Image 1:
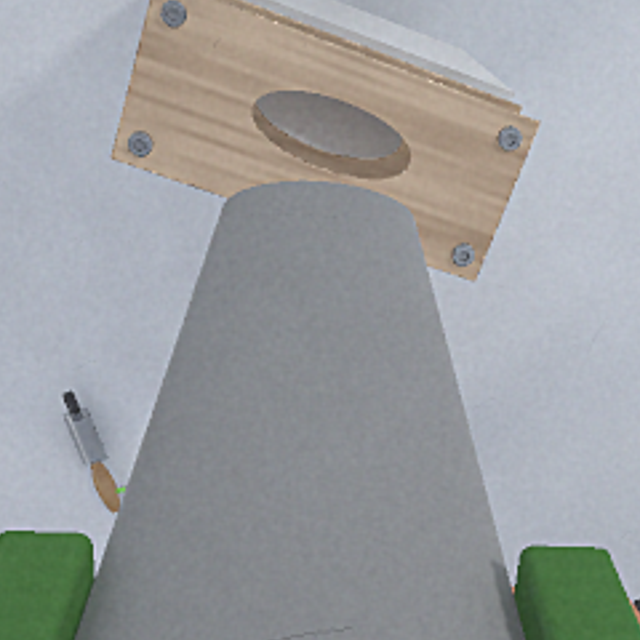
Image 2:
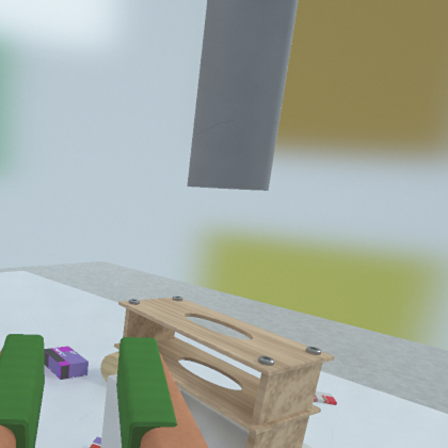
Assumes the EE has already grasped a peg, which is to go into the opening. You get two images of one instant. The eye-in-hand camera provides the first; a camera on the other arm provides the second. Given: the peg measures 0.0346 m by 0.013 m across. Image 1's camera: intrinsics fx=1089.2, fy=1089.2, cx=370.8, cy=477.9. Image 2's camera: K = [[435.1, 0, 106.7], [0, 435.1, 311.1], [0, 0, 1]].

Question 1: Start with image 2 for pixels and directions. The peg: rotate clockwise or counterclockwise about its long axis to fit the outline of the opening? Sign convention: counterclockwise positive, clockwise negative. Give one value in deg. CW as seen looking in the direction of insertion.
-16

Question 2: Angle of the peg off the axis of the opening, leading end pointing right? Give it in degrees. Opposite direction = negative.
2

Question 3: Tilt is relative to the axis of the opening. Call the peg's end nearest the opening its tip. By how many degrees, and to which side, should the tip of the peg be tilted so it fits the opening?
2° to the left

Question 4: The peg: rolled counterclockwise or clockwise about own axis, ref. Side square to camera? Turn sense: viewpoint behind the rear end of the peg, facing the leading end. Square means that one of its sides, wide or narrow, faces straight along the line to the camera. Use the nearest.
clockwise

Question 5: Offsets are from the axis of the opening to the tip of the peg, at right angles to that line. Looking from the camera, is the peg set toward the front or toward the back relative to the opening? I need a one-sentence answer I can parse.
It is set toward the front.
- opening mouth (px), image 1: (332, 135)
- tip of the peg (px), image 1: (318, 217)
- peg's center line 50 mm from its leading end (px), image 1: (315, 312)
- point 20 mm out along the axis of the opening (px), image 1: (335, 153)
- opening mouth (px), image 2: (216, 325)
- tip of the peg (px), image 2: (225, 188)
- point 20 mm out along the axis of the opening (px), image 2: (224, 280)
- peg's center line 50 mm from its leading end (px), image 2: (243, 47)
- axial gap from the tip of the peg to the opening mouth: 56.9 mm
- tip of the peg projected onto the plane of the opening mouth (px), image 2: (203, 324)
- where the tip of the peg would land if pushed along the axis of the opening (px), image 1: (313, 154)

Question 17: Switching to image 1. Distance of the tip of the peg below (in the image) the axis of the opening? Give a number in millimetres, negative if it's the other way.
4.0

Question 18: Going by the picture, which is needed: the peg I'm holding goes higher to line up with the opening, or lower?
higher
